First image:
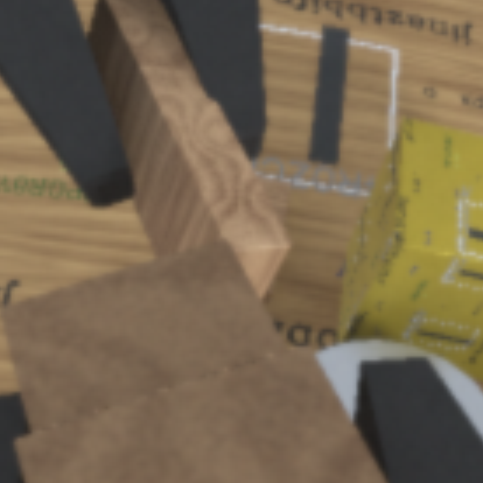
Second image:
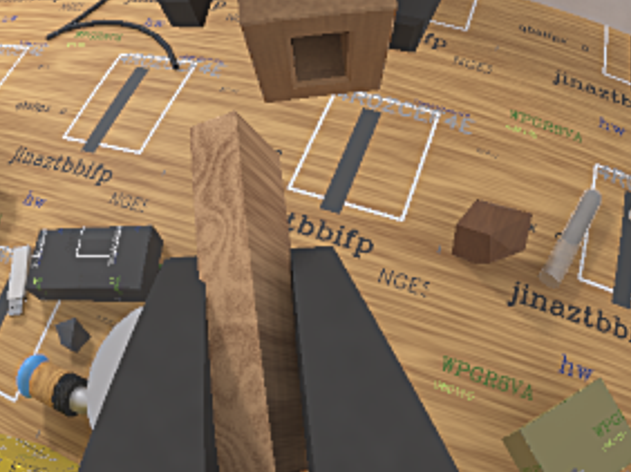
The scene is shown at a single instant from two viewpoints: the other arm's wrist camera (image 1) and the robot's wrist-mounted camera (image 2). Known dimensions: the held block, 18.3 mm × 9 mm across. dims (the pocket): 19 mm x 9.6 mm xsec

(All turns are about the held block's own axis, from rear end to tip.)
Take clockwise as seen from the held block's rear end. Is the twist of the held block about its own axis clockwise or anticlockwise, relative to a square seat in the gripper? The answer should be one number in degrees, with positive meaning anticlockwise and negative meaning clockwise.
23
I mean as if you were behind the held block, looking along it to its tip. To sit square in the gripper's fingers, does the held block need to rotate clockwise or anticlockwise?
clockwise
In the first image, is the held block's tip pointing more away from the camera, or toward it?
toward
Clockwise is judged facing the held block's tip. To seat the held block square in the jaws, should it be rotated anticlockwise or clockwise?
anticlockwise
